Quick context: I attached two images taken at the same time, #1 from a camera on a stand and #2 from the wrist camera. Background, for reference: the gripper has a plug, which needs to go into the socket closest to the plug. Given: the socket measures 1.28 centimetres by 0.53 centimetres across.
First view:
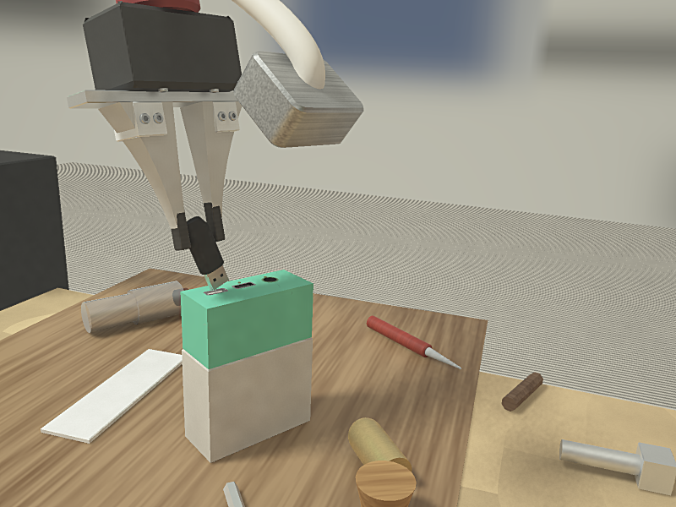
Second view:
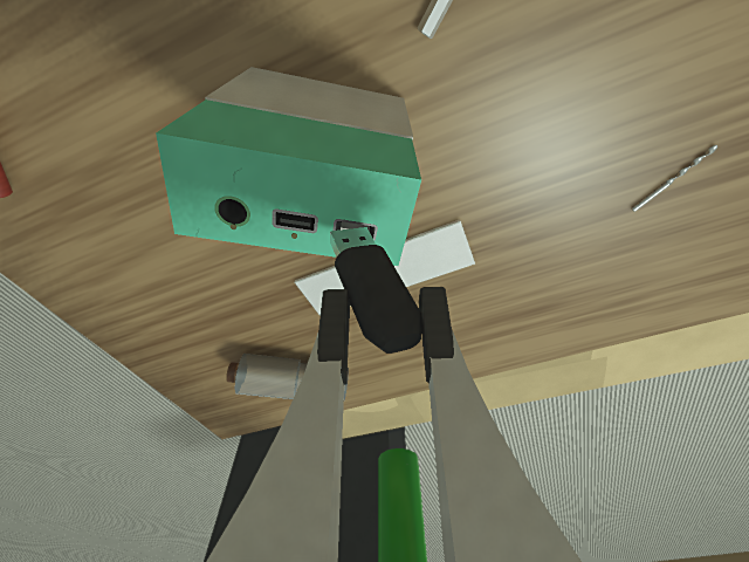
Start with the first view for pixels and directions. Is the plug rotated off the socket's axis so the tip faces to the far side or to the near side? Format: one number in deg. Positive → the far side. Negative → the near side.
8

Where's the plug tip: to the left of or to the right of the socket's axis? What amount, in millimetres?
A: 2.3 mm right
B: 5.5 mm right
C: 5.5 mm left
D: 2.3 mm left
A

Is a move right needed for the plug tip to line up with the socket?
no

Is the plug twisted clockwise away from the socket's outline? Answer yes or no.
No

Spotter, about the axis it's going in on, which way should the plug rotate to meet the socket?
Clockwise

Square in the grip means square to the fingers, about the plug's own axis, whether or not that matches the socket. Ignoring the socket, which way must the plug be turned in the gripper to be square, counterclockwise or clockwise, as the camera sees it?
It must be turned counterclockwise in the gripper.

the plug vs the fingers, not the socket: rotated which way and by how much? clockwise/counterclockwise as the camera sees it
clockwise, 9°

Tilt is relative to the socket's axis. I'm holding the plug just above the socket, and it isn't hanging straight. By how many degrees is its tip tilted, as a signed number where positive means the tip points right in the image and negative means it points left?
20°

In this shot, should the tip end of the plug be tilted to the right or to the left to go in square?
It should be tilted to the left.

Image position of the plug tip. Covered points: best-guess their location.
(219, 284)

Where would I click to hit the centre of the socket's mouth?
(215, 291)

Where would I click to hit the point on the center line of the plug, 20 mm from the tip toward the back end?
(207, 256)

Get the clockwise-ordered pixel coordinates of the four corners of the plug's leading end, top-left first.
(209, 289), (225, 278), (229, 280), (213, 290)

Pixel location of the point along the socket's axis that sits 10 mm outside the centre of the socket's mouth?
(215, 275)

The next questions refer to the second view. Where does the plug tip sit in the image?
(348, 234)

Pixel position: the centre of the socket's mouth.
(355, 230)

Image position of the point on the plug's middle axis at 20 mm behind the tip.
(369, 276)

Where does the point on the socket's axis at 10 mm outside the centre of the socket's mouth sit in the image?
(353, 247)

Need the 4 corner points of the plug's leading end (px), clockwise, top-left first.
(330, 230), (366, 226), (365, 237), (329, 242)

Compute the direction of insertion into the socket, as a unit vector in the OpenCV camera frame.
[-0.02, -0.62, 0.78]

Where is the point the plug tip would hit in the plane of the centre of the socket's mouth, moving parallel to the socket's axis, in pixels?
(349, 227)

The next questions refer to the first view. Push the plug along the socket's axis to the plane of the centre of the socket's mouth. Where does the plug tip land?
(219, 291)
